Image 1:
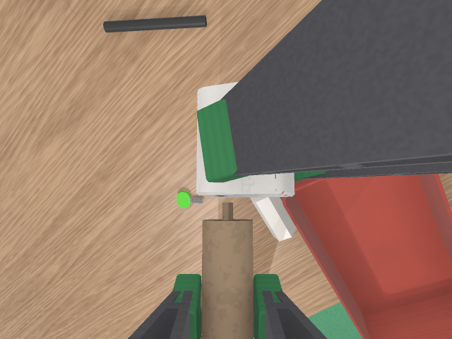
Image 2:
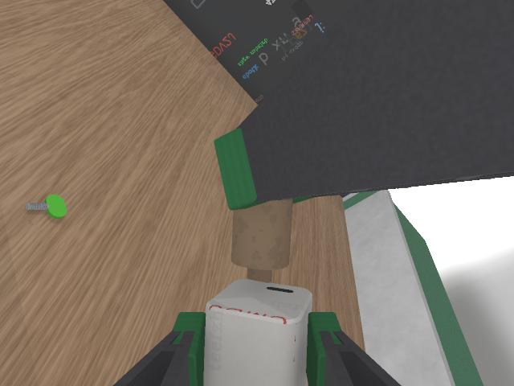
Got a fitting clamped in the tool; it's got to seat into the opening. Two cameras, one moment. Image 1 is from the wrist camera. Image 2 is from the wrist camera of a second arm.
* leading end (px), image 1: (227, 202)
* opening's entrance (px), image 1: (221, 195)
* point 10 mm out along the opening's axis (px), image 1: (221, 229)
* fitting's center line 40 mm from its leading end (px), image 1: (228, 332)
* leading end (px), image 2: (259, 280)
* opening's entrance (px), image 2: (279, 289)
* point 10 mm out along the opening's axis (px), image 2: (281, 256)
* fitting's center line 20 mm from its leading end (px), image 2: (262, 214)
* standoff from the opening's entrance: 2 mm
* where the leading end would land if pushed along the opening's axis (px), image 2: (258, 286)
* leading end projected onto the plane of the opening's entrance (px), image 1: (227, 196)
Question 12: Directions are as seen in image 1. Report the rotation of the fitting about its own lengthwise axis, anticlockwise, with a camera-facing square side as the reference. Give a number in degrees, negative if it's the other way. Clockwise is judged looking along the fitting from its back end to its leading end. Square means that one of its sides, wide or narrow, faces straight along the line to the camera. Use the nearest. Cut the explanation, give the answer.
+13
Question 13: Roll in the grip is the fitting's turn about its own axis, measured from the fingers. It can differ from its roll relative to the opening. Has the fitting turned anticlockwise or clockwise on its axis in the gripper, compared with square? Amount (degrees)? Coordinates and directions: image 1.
anticlockwise, 13°
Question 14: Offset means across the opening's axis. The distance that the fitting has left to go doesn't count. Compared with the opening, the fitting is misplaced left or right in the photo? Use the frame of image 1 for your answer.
Right
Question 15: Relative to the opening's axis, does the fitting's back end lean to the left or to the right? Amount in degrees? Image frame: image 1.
0°
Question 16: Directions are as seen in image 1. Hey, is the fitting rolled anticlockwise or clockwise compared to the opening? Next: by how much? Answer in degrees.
clockwise, 7°
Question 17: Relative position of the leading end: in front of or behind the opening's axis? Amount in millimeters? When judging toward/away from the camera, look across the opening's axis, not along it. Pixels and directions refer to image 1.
behind, 6 mm
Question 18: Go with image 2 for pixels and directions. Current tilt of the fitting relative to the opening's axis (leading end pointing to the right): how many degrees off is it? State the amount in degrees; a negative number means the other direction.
0
